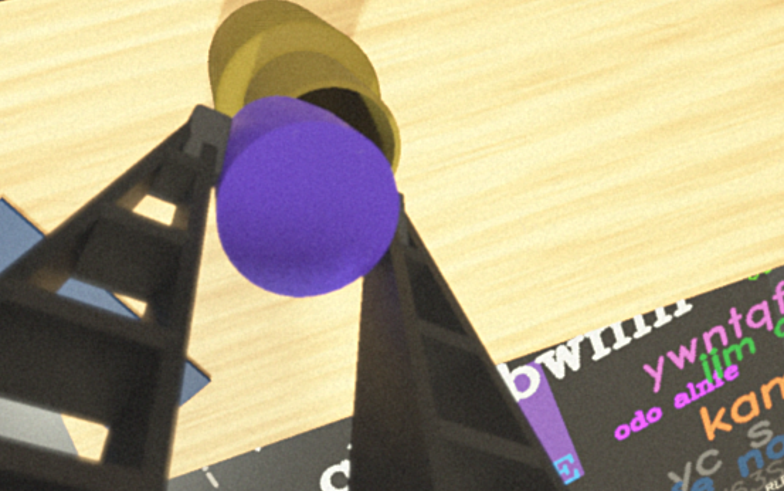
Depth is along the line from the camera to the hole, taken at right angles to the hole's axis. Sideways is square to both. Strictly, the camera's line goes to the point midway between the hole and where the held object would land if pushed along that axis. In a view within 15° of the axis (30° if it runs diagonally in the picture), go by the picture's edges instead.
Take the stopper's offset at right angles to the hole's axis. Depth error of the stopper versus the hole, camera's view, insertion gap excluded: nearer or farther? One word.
nearer

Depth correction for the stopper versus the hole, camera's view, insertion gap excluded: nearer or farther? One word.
farther

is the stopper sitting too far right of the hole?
no

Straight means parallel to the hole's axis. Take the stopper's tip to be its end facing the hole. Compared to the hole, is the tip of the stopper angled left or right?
Left.
